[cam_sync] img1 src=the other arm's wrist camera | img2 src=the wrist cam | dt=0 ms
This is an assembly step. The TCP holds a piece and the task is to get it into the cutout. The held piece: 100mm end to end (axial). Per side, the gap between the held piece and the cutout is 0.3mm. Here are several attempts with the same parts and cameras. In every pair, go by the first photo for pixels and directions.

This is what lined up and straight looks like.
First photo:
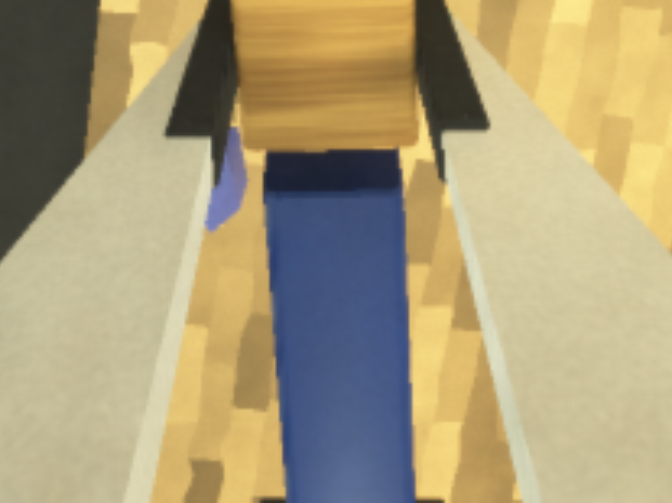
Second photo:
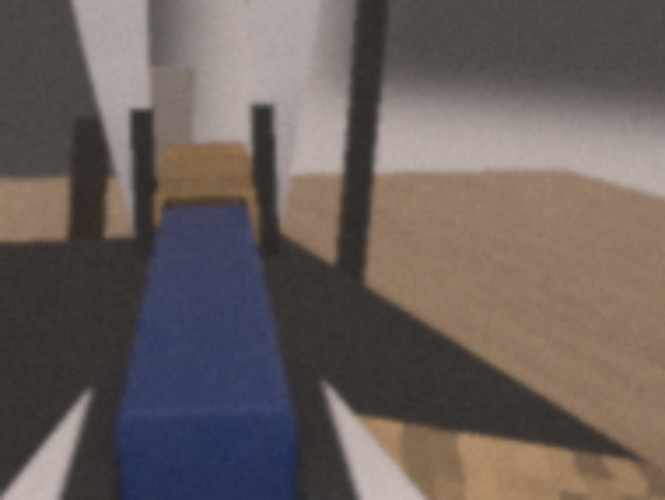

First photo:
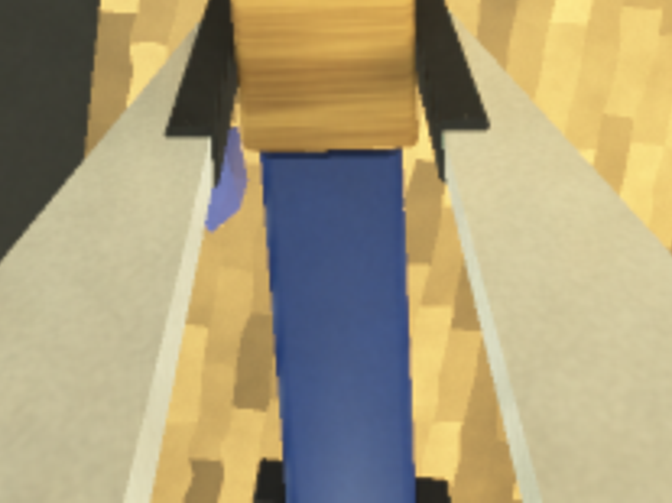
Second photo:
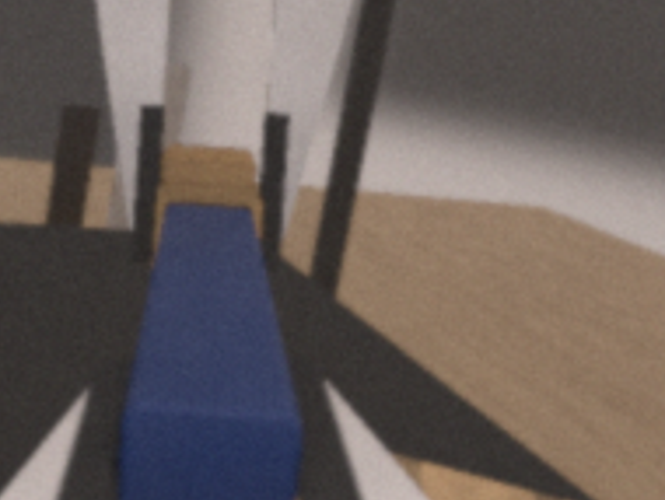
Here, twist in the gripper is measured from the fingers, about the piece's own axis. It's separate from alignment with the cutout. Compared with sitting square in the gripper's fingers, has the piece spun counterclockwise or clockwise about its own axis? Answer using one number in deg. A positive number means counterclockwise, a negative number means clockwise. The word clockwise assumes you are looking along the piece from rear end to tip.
-6.3

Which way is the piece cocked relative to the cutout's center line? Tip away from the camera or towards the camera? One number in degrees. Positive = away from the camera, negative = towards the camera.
0.0
